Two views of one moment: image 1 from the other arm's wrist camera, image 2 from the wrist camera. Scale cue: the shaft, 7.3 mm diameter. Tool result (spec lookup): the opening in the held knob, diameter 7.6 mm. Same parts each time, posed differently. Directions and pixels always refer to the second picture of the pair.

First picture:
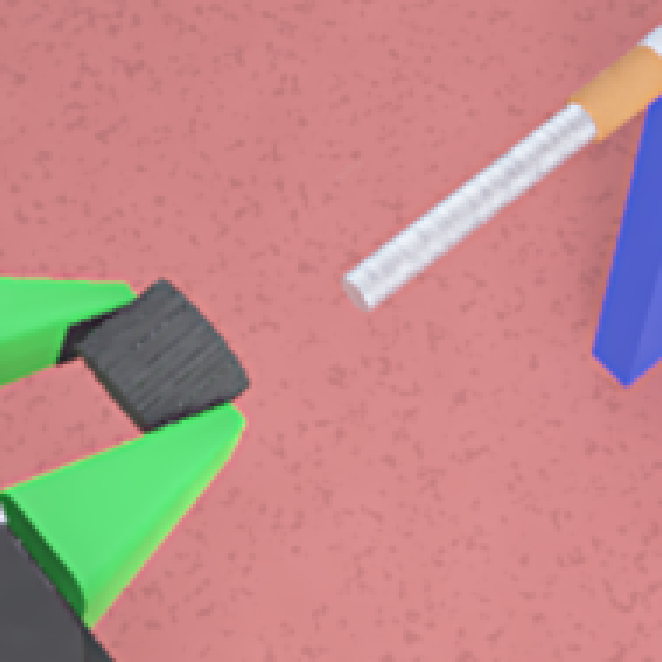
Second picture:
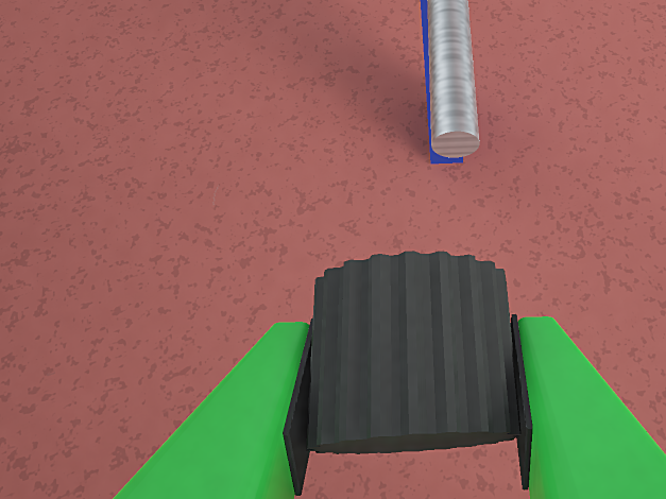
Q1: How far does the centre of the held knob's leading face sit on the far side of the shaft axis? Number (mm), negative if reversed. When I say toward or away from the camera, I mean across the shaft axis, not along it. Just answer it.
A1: -9
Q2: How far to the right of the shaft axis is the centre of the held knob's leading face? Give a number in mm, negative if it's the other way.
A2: -6
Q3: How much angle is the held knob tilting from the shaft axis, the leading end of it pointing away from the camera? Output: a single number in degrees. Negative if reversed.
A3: -4.4
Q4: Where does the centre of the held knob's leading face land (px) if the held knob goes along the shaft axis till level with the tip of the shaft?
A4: (410, 109)

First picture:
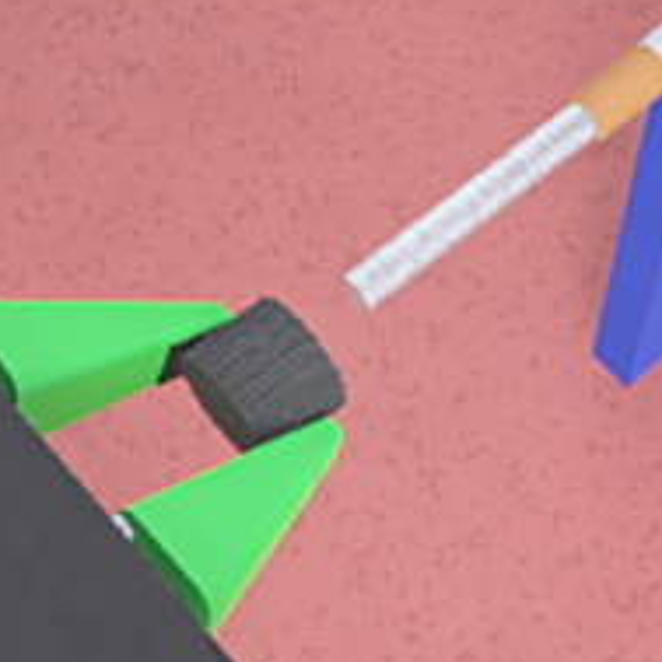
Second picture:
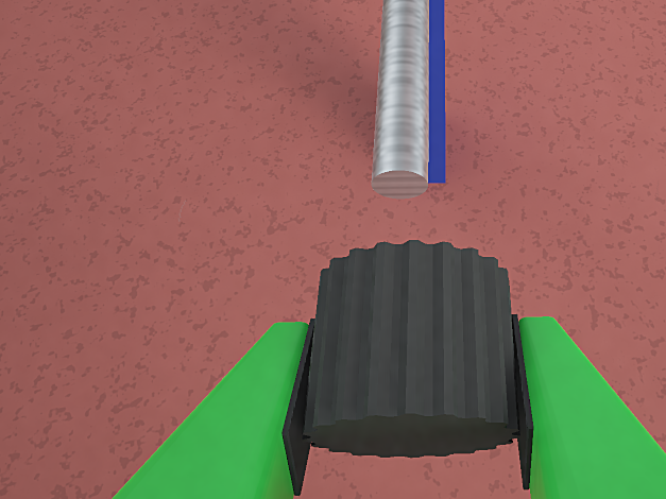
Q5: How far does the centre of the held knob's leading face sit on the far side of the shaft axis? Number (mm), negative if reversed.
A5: 0
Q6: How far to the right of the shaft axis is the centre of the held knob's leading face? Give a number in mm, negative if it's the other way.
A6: 2
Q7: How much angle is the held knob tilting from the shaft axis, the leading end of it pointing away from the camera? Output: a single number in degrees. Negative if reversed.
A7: 0.8
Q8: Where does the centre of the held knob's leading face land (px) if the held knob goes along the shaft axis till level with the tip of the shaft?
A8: (416, 186)

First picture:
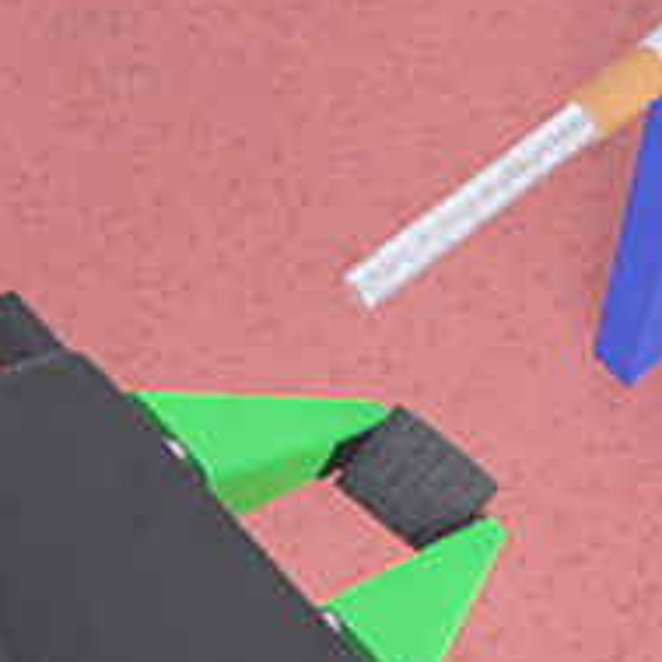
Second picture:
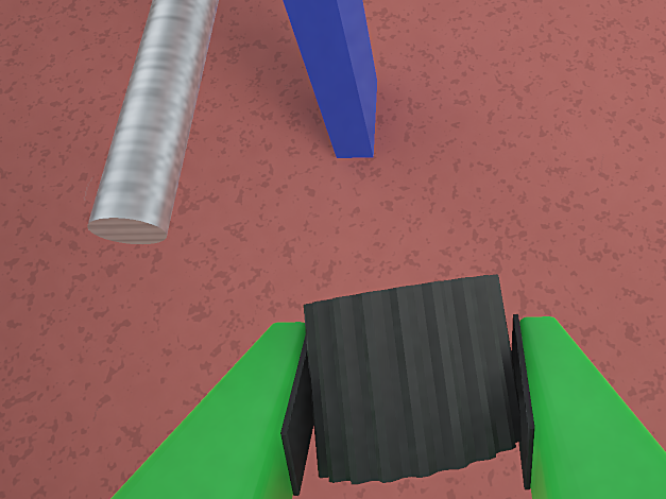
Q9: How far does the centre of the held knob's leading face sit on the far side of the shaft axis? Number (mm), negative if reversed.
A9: 3
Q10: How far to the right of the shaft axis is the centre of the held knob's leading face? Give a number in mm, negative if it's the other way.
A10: 29
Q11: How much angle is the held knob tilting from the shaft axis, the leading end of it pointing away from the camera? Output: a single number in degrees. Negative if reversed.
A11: -12.6
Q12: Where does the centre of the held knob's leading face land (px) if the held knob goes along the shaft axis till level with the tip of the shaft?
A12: (403, 261)
